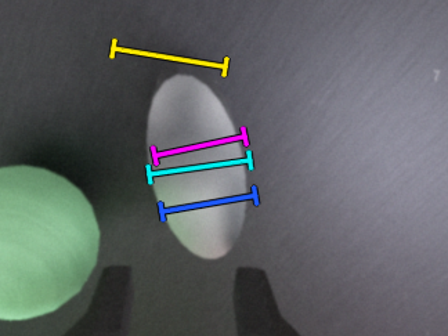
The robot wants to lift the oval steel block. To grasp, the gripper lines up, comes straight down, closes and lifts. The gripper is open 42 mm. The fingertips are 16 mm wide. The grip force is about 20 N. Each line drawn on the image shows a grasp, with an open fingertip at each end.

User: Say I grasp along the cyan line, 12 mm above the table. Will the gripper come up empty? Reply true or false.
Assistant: false
